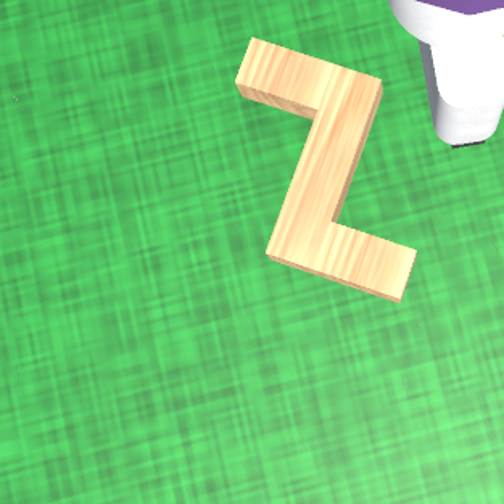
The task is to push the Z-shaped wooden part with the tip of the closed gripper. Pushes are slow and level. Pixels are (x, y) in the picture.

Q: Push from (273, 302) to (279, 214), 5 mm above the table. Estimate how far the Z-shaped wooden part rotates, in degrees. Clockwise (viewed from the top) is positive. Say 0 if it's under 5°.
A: 13
